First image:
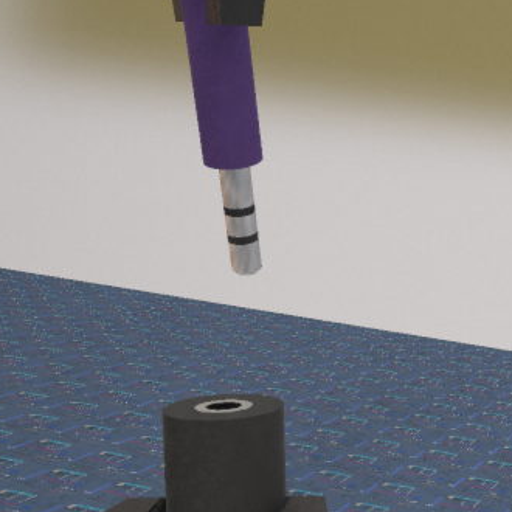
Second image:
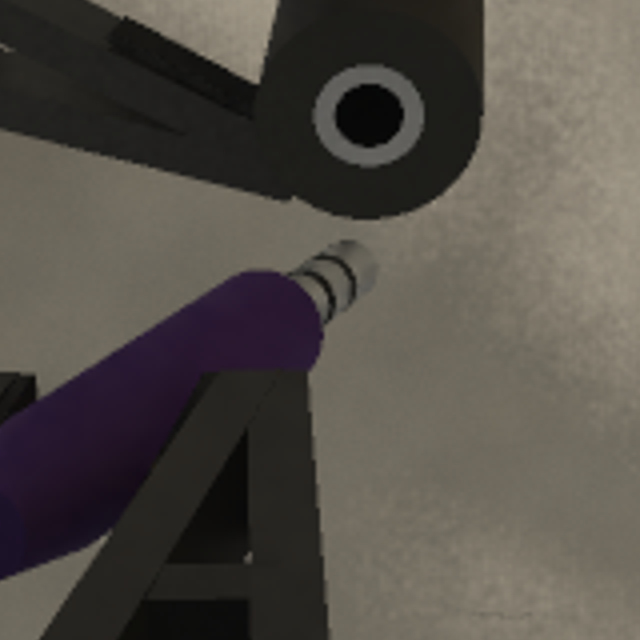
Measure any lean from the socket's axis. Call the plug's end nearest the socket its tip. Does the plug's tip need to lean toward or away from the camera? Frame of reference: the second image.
It needs to lean toward the camera.
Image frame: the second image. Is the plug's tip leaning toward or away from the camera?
It's leaning away from the camera.
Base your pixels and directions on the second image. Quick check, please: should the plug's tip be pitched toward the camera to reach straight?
Yes
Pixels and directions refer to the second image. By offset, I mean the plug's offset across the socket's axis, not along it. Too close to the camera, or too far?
Too far.
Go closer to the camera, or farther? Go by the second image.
Closer.
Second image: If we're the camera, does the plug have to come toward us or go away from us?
toward us
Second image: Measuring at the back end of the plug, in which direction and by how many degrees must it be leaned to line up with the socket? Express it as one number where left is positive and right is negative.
-17°
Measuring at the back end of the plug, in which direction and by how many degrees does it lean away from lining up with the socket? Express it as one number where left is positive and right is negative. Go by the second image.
+17°
